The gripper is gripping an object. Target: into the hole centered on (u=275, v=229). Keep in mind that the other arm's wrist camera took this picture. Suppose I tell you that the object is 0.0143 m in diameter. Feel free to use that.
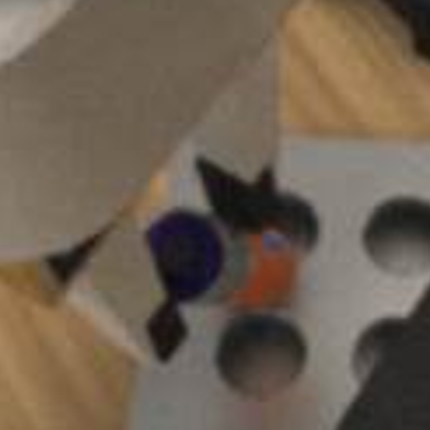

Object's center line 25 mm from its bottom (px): [223, 262]
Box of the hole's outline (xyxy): [233, 191, 318, 267]
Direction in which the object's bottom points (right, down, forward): [0.05, 0.05, 1.00]
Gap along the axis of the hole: 3.4 mm
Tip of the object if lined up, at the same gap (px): [273, 220]
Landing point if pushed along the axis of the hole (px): [260, 274]
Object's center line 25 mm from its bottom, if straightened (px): [239, 202]
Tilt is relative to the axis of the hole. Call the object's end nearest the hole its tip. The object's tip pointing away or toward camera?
away
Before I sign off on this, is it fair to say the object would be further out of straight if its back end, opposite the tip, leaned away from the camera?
No
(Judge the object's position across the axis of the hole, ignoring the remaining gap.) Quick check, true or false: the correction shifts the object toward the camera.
False
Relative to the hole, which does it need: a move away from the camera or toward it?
away
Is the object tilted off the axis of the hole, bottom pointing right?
Yes
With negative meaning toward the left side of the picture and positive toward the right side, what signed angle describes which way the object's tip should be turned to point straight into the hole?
-11.1°
